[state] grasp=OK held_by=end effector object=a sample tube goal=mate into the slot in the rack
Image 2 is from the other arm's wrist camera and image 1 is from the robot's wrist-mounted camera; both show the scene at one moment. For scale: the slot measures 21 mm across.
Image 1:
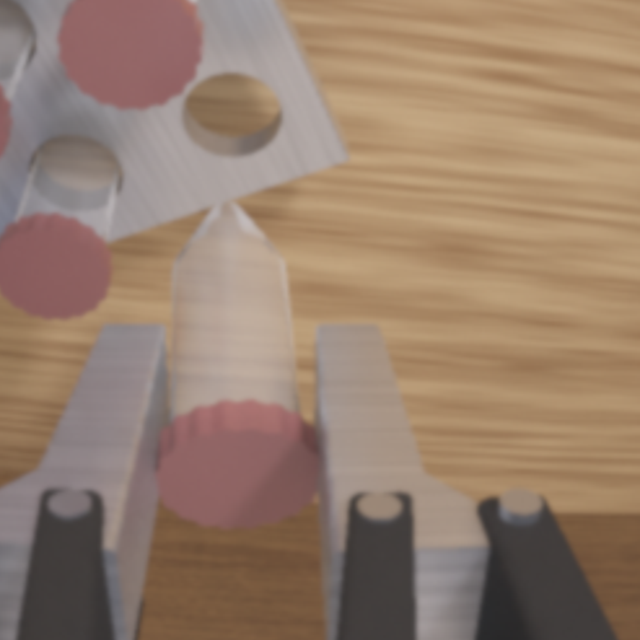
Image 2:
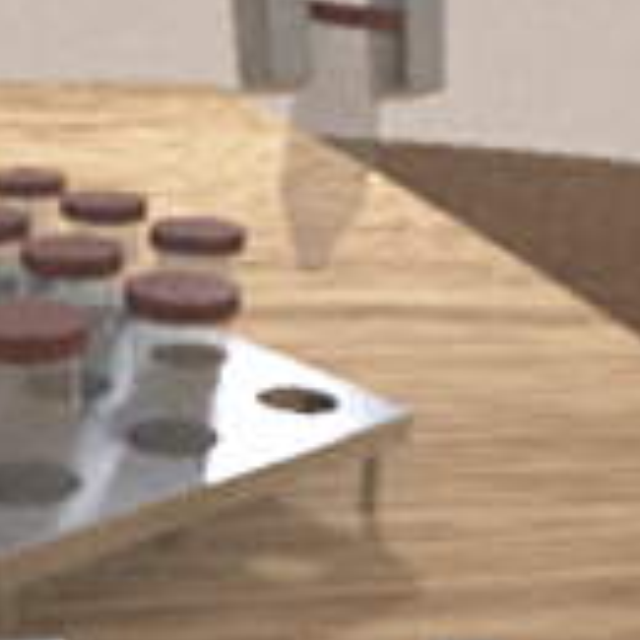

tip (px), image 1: [226, 211]
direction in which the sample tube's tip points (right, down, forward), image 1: [-0.07, -0.64, 0.76]
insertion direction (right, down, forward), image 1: [-0.01, -0.64, 0.77]
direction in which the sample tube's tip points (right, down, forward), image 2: [-0.15, 0.88, 0.45]
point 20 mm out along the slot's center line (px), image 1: [228, 172]
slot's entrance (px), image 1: [231, 116]
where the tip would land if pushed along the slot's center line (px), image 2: [296, 400]
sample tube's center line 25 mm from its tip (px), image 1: [230, 306]
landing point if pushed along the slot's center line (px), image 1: [231, 116]
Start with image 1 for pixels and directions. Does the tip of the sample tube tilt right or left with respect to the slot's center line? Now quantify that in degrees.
4° left
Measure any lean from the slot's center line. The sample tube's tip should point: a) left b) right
b
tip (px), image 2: [309, 269]
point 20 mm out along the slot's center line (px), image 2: [304, 319]
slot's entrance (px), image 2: [296, 400]
